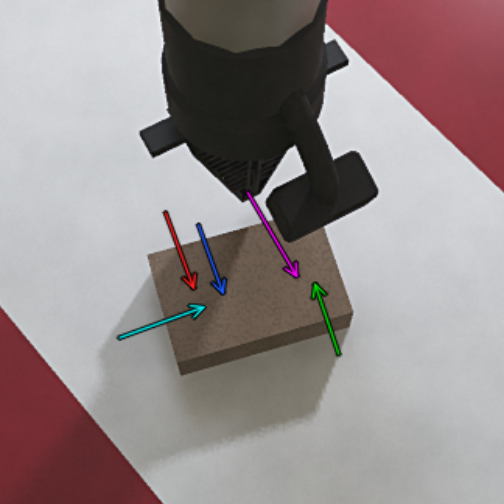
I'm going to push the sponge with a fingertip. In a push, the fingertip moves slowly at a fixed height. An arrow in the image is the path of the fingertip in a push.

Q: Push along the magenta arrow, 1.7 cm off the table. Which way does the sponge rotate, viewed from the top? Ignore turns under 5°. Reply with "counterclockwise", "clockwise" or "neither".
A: clockwise
